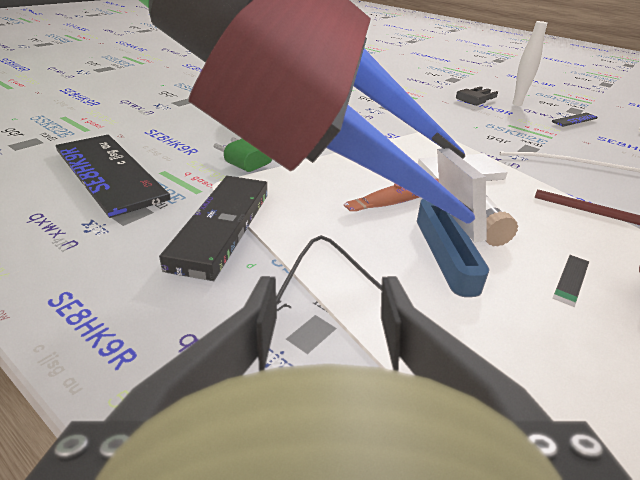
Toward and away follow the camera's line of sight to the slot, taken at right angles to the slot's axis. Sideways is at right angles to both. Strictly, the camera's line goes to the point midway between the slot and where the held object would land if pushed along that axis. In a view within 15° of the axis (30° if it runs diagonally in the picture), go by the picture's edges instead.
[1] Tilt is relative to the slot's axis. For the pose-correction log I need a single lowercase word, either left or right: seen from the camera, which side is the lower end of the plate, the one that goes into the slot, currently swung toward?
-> right
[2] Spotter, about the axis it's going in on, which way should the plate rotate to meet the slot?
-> Counterclockwise
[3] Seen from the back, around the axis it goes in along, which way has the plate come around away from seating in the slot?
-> Clockwise
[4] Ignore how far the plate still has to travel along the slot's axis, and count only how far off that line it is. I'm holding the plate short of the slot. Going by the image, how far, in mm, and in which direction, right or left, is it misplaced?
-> 2.5 mm, right
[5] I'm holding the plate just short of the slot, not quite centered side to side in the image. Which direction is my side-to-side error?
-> Rightward.
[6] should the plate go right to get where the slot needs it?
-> no
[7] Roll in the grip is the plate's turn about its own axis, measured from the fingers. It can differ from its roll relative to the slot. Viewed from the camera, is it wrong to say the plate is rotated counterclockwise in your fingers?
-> No
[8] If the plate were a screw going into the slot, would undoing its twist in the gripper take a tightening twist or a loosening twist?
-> It would take a tightening twist of 15 degrees.
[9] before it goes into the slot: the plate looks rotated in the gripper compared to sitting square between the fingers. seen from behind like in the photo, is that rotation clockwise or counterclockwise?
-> counterclockwise
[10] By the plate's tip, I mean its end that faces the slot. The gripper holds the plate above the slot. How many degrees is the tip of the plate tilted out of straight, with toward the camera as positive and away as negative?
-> +5°
